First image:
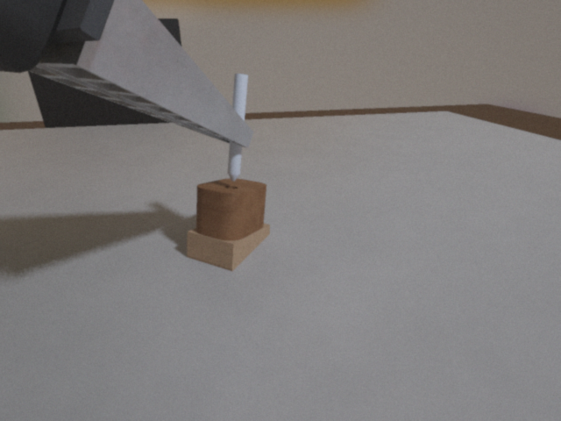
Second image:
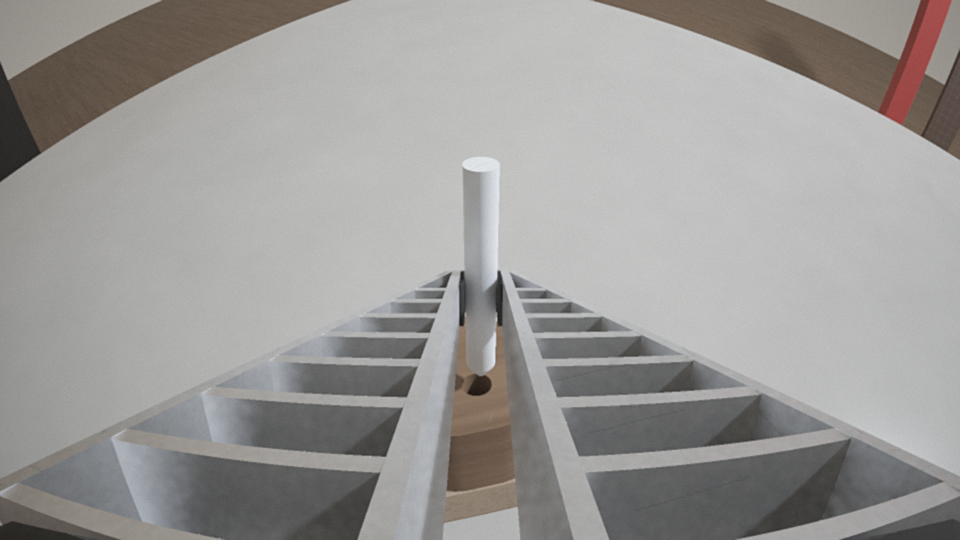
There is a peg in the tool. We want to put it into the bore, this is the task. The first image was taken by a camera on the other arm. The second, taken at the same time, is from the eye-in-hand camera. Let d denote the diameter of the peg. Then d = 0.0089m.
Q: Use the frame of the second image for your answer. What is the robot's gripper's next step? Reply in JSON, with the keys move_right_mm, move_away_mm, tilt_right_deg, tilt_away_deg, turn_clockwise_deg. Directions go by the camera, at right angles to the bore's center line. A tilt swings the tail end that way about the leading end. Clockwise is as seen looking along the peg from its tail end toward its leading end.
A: {"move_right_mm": -1.5, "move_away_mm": -0.2, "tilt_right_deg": -2, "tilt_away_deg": 0, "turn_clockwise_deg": 0}
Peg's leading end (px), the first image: (233, 180)
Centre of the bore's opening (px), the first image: (231, 187)
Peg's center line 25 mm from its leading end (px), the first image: (235, 145)
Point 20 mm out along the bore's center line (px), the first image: (232, 159)
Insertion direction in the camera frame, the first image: [-0.09, 0.96, 0.27]
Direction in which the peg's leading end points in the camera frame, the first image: [-0.12, 0.95, 0.29]
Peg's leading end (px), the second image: (480, 373)
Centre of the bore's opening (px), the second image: (476, 384)
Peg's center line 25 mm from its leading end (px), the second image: (480, 313)
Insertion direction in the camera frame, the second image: [0.04, 0.82, 0.58]
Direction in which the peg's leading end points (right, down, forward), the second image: [0.00, 0.82, 0.58]
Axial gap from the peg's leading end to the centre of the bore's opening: 0.51 cm
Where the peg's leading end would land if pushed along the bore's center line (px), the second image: (481, 384)
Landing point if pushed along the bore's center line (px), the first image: (232, 187)
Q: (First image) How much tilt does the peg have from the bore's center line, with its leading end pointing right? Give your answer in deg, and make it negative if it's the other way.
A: -1
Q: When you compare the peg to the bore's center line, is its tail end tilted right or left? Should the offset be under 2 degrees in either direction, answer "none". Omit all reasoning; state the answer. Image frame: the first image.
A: none
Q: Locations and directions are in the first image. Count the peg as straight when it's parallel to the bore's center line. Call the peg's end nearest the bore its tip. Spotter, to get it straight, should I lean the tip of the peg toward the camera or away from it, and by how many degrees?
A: Toward the camera, 2°
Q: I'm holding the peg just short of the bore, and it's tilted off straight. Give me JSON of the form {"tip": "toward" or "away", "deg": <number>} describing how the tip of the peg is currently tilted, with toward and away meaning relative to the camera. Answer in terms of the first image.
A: {"tip": "away", "deg": 2}
